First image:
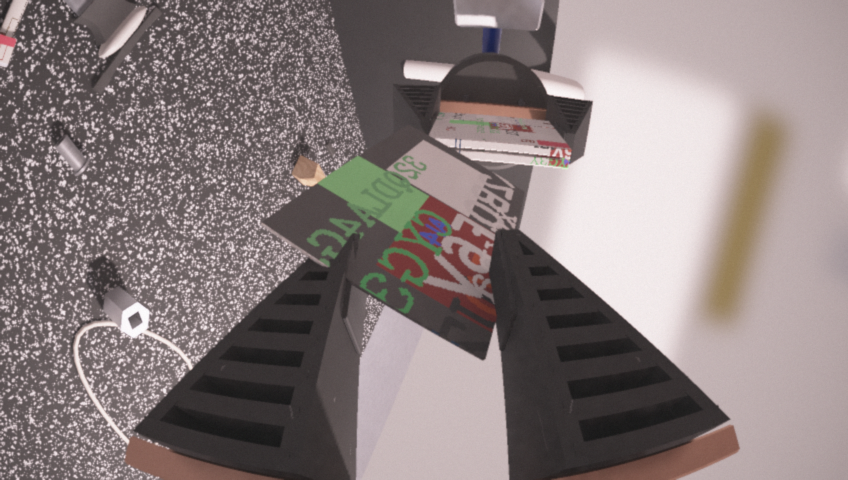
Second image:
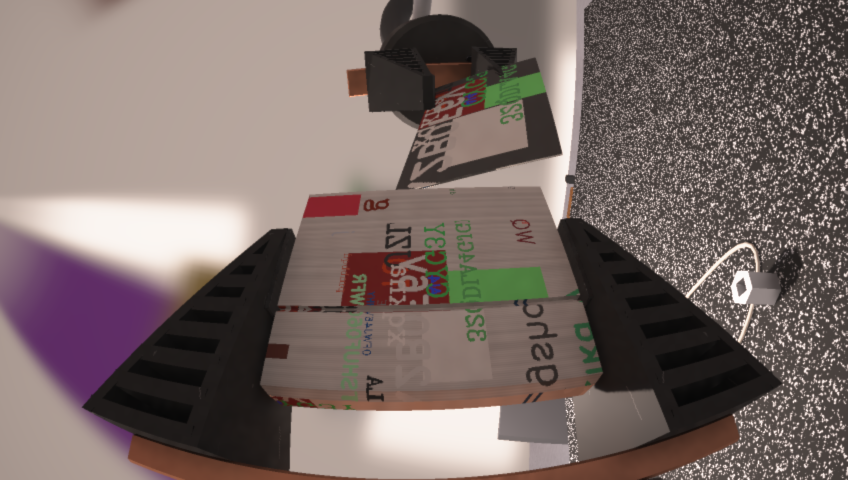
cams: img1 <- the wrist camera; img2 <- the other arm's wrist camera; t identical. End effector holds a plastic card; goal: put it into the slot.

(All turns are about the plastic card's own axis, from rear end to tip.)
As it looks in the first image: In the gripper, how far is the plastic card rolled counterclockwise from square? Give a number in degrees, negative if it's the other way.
-26

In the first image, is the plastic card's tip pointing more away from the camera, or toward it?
Away
